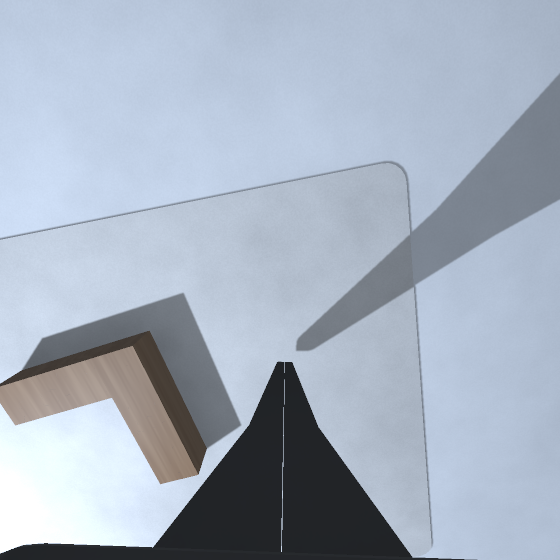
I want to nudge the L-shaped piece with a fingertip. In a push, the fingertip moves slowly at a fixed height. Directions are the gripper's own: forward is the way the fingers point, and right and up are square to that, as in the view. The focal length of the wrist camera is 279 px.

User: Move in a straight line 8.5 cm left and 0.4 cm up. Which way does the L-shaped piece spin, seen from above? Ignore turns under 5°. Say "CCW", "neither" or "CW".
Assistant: CCW

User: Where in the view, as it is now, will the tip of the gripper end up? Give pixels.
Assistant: (123, 356)

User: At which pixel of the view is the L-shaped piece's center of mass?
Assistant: (117, 398)

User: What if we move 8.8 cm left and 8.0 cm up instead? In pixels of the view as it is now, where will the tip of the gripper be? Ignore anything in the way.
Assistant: (93, 204)

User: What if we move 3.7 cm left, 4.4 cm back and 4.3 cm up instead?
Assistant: (174, 321)
